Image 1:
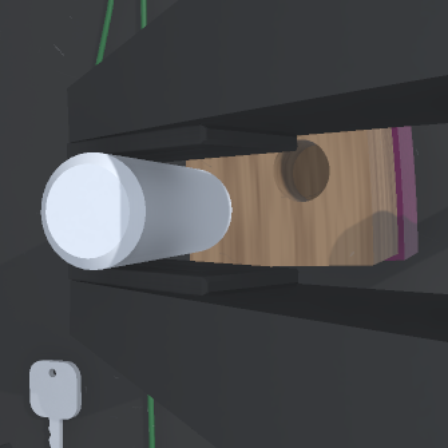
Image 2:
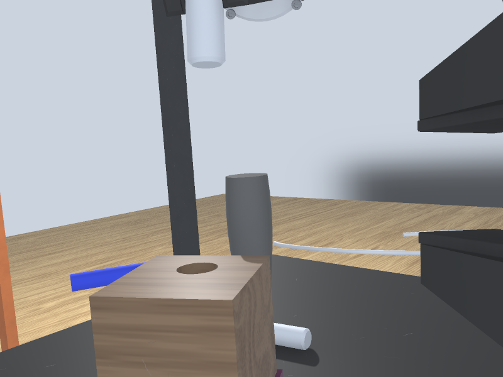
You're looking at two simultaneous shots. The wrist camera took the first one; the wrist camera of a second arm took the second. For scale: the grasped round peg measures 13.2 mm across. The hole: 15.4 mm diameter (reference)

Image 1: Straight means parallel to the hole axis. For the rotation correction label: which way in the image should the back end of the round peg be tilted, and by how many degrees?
Left, 6.7°

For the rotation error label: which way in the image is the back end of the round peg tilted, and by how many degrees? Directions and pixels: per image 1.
Right, 6.7°

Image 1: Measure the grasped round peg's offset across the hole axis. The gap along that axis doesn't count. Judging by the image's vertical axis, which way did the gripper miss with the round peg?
Down

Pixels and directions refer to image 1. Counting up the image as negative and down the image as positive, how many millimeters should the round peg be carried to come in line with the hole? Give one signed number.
-9 mm

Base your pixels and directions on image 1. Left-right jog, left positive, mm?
1 mm

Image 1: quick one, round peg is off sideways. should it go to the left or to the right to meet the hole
to the left
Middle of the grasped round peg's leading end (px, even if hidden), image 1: (195, 210)
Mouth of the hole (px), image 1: (301, 170)
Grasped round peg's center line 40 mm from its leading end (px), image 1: (95, 211)
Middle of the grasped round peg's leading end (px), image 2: (206, 64)
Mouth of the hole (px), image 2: (197, 268)
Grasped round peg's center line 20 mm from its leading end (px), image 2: (204, 7)
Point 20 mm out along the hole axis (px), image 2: (192, 214)
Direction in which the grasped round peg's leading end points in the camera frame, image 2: [0.04, 1.00, 0.00]
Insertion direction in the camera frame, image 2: [0.07, 0.99, 0.12]
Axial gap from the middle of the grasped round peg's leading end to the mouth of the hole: 73 mm
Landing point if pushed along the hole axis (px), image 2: (221, 267)
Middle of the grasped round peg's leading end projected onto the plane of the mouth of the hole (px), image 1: (306, 208)
